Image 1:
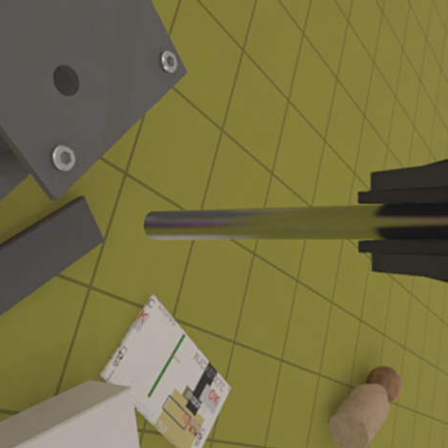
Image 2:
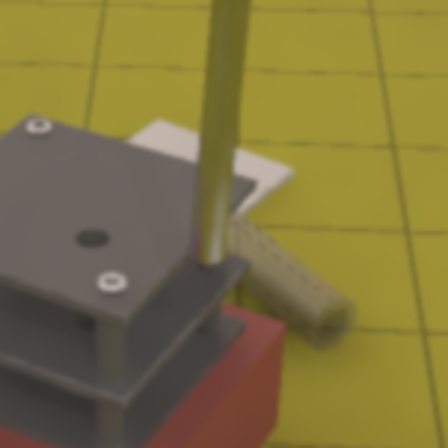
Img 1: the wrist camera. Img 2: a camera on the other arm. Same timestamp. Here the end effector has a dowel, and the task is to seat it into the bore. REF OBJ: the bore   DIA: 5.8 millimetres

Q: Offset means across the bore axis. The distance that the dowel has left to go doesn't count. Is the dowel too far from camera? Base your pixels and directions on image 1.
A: Yes

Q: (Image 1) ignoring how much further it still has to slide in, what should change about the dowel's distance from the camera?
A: make it closer

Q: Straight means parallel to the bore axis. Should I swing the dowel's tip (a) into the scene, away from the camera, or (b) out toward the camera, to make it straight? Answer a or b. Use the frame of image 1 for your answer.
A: a

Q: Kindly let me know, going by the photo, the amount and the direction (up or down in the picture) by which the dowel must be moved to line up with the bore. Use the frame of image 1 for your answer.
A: Up, 28 mm

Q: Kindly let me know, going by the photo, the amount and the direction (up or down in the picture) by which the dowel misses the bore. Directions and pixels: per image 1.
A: Down, 28 mm
